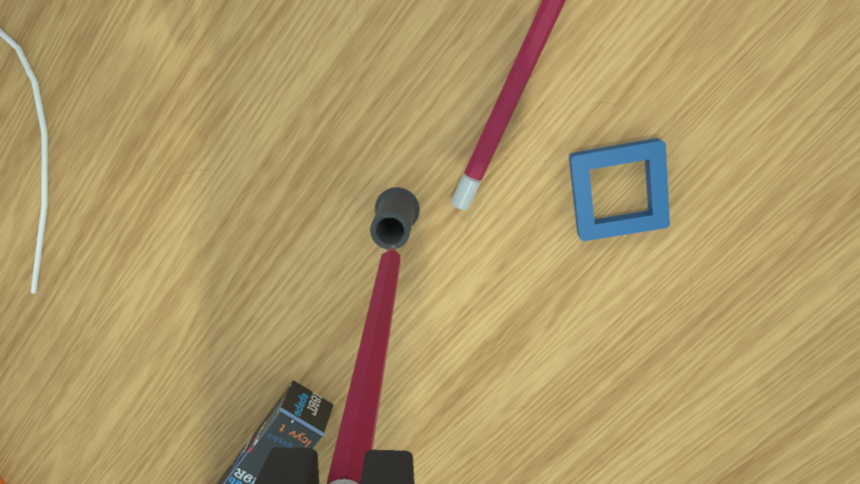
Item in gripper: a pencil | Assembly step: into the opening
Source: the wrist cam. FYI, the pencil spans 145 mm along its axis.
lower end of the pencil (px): (393, 246)
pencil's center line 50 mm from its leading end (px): (382, 301)
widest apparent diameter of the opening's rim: 28 px
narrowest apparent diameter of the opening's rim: 26 px
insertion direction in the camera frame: [0.05, -0.35, 0.94]
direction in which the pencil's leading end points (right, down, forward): [0.01, -0.35, 0.94]
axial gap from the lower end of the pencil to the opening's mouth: 0 mm
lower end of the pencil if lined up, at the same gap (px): (389, 231)
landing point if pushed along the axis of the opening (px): (393, 246)

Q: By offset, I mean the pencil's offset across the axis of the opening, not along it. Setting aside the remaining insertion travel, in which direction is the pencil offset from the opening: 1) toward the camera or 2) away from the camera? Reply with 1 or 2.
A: 2

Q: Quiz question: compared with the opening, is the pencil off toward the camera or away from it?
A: Away from it

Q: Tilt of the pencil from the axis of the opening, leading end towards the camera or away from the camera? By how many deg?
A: away, 1°
